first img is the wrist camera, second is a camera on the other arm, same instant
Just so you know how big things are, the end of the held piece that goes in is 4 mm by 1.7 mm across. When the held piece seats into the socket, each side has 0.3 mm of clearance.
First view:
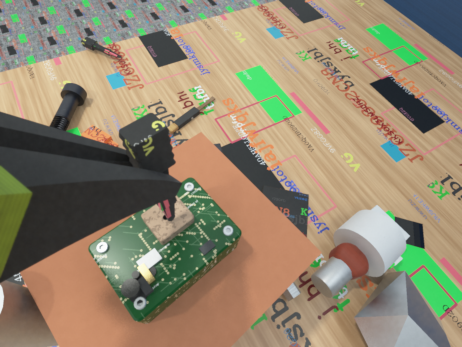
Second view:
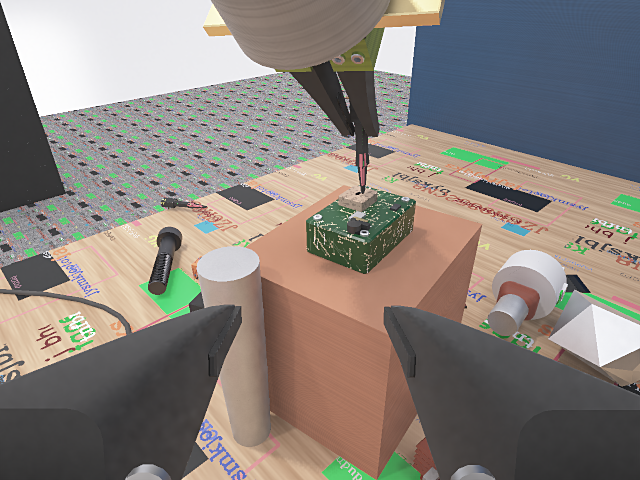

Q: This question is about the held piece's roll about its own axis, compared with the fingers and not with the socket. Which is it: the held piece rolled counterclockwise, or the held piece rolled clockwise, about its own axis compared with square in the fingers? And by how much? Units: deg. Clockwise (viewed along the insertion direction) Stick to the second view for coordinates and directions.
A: Unclear from this view: probably between 19° clockwise and 9° counterclockwise. I'd look again from closer, or from another side.
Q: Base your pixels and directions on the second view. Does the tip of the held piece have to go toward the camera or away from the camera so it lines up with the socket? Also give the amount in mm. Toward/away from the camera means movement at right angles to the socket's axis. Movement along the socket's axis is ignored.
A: 1.4 mm away
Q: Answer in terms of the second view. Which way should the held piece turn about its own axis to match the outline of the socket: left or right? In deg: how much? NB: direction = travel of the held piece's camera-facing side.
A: Unclear from this view: probably between 22° left and 7° right. A closer look or another angle would help.
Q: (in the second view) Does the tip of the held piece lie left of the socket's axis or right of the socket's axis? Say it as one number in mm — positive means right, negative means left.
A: +2.8
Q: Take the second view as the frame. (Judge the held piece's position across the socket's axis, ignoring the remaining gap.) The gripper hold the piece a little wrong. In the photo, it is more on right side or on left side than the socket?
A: Right side
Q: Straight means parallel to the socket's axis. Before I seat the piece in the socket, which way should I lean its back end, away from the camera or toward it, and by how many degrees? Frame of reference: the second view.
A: Toward the camera, by 2 degrees.
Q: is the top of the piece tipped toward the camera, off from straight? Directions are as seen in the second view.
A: no
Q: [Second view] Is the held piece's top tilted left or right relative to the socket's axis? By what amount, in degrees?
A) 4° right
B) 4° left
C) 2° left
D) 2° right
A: B
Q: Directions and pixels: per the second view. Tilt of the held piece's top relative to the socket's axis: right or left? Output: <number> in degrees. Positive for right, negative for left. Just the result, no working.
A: -4
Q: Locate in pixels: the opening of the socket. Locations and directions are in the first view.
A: (167, 215)
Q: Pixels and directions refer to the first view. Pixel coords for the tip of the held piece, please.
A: (171, 219)
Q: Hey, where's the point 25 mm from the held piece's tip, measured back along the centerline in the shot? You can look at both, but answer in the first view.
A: (163, 191)
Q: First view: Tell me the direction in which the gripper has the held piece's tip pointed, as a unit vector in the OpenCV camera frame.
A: [-0.03, 0.55, 0.84]
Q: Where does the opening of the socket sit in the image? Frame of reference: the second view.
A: (358, 193)
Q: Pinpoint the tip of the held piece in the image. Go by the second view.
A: (363, 193)
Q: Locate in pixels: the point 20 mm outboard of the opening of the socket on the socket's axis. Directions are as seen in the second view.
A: (359, 161)
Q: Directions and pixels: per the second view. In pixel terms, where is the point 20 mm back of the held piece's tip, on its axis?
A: (362, 160)
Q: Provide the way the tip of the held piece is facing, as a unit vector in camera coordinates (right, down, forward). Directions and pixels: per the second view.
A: [0.07, 0.87, 0.48]
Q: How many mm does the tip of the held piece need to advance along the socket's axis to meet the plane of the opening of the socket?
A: 0.6 mm
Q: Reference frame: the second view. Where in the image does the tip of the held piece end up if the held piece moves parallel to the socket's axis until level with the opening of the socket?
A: (363, 194)
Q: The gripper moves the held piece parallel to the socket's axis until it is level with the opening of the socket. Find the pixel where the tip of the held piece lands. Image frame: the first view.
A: (172, 220)
